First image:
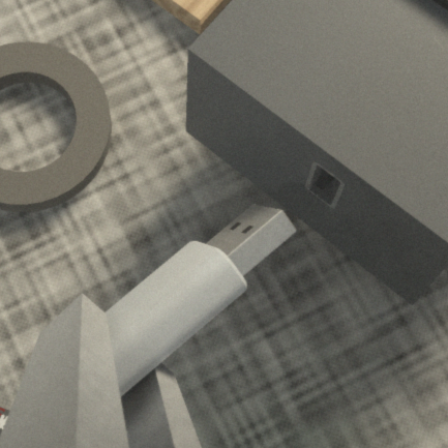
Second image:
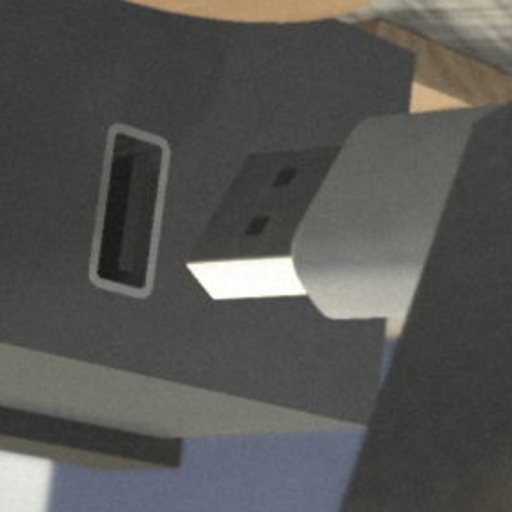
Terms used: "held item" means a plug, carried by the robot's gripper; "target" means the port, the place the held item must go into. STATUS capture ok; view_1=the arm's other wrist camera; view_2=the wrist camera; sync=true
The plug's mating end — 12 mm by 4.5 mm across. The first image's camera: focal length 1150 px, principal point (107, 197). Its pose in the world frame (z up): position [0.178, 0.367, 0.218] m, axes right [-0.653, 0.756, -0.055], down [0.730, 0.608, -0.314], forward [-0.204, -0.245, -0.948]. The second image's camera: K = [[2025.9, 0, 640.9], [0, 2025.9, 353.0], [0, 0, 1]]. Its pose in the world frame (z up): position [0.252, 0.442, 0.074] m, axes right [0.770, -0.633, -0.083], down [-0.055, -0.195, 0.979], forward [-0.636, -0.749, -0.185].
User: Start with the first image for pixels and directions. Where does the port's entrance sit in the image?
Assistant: (324, 185)

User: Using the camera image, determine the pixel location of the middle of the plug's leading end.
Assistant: (275, 216)

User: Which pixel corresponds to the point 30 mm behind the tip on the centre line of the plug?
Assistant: (135, 334)

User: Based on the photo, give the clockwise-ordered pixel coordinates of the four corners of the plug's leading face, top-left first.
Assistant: (253, 203), (282, 208), (298, 231), (268, 223)

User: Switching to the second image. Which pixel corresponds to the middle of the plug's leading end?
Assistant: (230, 225)

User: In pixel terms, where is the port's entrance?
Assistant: (129, 211)

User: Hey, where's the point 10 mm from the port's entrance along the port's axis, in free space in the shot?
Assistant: (207, 198)

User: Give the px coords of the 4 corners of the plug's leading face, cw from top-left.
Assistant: (247, 152), (276, 191), (213, 300), (182, 262)

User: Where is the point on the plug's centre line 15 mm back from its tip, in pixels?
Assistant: (380, 214)

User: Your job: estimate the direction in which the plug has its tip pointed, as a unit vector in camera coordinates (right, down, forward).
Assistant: [-0.86, 0.02, 0.51]

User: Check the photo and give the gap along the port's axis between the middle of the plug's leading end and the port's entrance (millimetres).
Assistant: 9.9 mm

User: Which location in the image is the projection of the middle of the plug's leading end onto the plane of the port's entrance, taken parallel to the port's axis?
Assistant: (153, 237)

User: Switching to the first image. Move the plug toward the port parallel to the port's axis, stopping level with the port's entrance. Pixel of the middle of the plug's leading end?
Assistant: (312, 172)

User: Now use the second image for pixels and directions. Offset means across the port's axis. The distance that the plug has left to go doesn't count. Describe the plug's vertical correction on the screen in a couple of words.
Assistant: Move it up

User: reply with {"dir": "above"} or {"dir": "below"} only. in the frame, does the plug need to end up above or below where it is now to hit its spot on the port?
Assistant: {"dir": "above"}

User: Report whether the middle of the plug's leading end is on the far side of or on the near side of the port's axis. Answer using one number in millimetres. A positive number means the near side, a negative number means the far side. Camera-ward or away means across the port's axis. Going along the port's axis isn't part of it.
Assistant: -1.9

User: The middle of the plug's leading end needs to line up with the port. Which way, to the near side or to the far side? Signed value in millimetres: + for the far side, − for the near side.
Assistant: -1.9

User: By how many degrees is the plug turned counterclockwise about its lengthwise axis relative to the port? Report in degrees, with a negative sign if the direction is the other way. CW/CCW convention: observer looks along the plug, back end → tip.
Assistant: -28.7

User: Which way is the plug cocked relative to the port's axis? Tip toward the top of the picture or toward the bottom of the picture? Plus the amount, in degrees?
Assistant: Up, 3.3 degrees

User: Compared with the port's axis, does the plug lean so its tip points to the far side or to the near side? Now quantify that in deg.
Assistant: Near side, 8.8 degrees

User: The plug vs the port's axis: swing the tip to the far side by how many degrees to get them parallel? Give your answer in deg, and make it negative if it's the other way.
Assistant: 8.8
